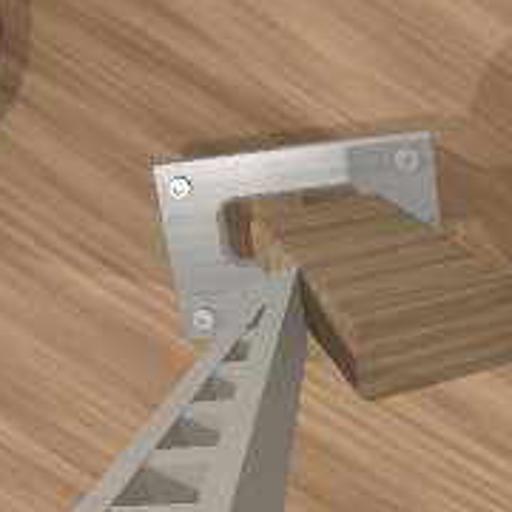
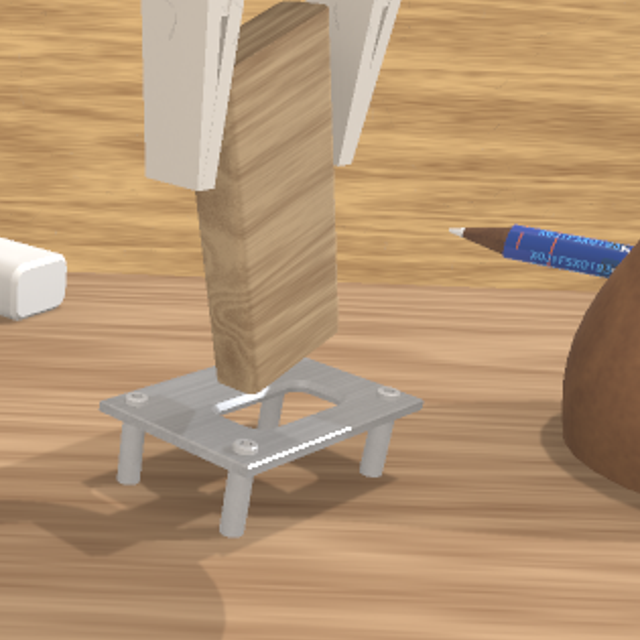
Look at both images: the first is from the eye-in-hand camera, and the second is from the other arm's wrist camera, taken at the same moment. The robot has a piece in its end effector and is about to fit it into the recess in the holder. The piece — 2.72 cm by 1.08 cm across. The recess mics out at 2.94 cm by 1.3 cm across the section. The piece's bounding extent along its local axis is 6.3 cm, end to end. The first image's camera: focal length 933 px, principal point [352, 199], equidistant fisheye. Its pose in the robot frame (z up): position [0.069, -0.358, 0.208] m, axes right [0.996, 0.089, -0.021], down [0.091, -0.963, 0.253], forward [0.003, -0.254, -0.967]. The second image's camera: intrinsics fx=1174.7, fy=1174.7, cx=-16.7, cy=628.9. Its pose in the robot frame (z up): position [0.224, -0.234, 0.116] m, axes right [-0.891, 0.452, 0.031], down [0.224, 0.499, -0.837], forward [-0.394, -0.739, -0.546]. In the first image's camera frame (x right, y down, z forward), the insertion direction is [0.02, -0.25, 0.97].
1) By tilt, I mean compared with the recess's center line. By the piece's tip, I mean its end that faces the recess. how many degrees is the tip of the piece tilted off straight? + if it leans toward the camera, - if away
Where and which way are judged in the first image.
-6.4°
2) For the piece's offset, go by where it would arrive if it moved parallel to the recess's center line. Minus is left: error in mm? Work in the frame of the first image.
6 mm
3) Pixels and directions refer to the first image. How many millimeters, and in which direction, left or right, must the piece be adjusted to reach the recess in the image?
6 mm, left
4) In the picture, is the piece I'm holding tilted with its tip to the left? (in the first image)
Yes
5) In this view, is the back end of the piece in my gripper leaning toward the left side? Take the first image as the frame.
No
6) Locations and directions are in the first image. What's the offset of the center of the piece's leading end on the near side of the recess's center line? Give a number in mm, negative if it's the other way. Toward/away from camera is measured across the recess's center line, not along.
+4
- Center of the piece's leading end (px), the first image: [320, 230]
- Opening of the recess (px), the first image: [293, 226]
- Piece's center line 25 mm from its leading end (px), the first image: [361, 266]
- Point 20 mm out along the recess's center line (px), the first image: [284, 255]
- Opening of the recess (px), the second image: [280, 403]
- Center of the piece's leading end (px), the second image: [278, 354]
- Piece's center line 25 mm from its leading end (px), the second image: [270, 242]
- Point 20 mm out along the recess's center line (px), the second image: [297, 311]
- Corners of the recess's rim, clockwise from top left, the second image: [211, 409], [299, 379], [347, 397], [260, 429]
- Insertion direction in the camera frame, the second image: [-0.03, 0.84, 0.55]
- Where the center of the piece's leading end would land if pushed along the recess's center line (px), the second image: [268, 413]
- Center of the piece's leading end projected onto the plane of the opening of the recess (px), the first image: [323, 213]
